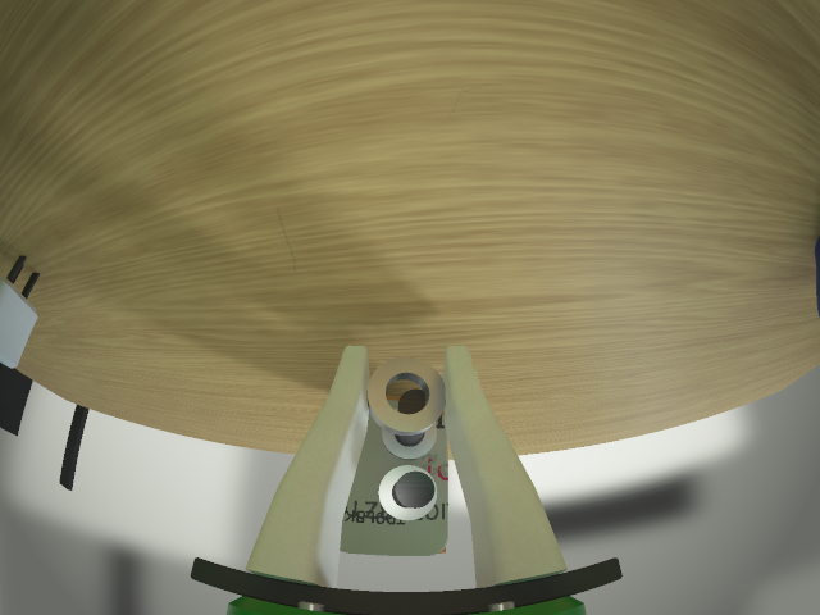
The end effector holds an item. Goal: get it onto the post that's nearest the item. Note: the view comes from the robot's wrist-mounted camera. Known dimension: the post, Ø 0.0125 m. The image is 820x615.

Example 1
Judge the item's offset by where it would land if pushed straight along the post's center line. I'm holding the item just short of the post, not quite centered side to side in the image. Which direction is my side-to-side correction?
Rightward.

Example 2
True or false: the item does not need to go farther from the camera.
True

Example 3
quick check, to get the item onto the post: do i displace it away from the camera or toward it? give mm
toward the camera, 1.2 mm
